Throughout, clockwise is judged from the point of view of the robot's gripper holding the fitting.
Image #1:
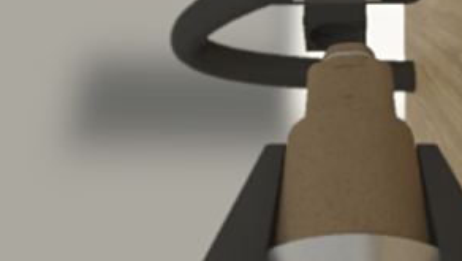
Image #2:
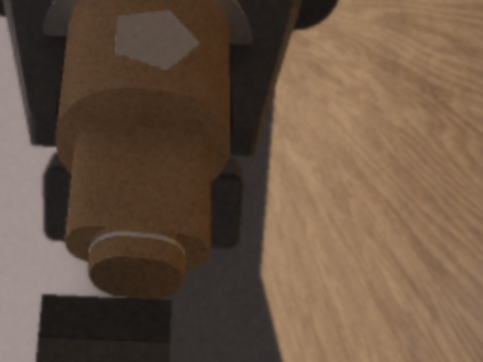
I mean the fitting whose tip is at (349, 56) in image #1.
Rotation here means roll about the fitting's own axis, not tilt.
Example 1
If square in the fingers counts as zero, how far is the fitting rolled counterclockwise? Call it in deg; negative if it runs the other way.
+4.5
